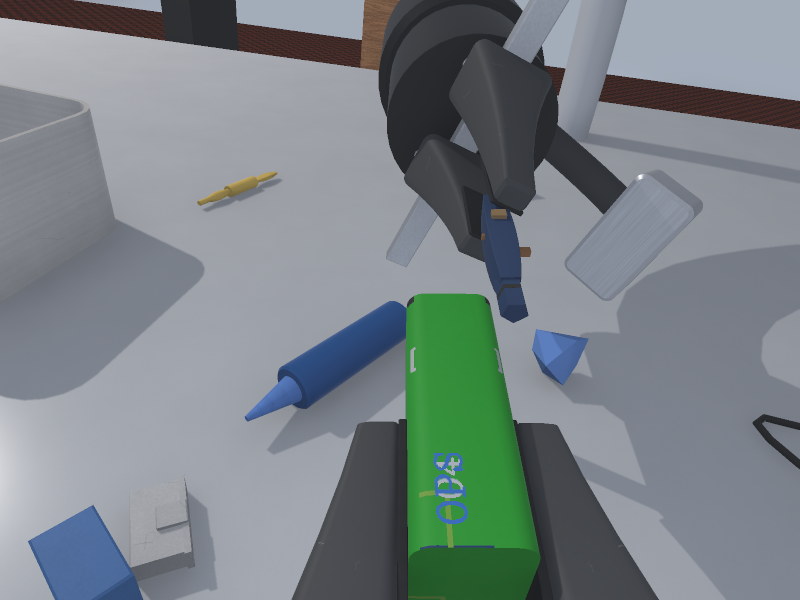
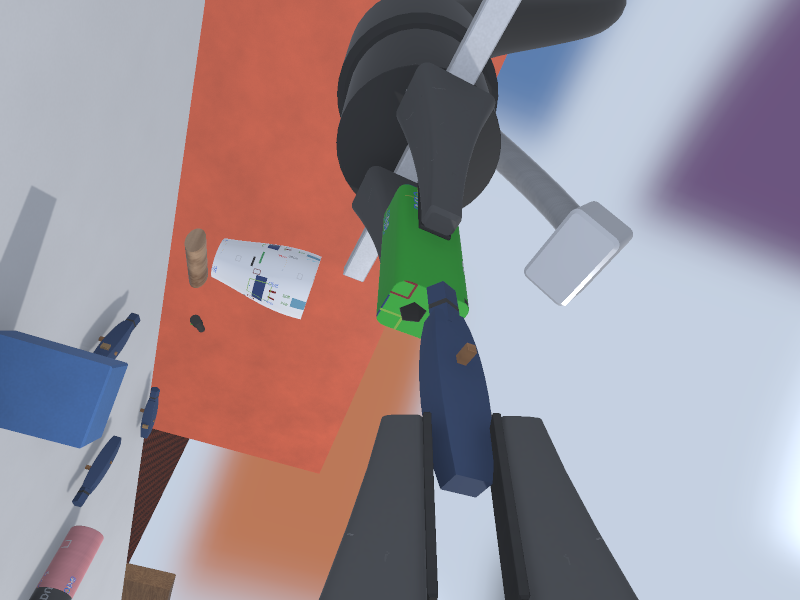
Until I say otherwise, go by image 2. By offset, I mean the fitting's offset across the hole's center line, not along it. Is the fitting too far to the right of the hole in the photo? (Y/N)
Y

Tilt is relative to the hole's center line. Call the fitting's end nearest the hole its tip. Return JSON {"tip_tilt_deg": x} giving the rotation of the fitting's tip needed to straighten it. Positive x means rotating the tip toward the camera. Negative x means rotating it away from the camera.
{"tip_tilt_deg": -2}

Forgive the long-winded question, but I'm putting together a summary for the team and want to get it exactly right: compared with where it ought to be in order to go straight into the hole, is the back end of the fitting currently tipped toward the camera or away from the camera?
Away

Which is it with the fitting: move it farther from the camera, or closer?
Move it farther from the camera, 14.7 mm.

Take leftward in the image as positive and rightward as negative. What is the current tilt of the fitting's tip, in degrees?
3°

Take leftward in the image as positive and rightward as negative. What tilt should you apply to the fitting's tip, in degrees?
-3°
